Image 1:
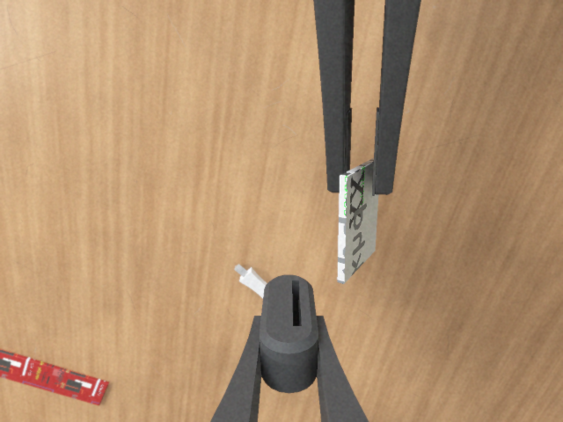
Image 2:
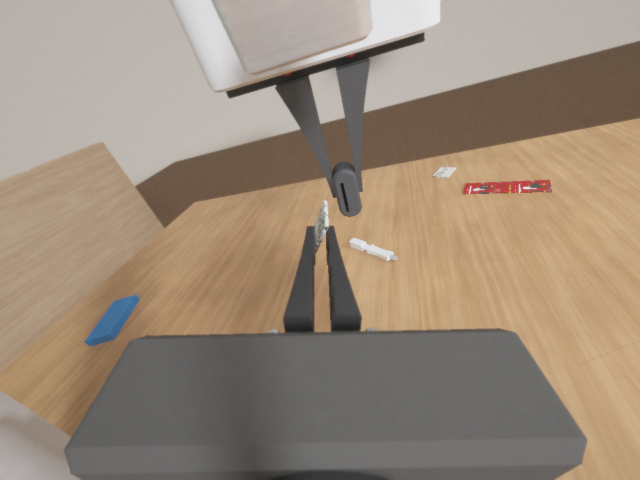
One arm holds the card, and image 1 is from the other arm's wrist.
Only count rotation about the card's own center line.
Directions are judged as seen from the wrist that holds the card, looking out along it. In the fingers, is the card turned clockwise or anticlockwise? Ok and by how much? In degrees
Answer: 21° clockwise
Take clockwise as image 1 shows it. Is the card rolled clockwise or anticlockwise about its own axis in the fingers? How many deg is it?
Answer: 21° clockwise
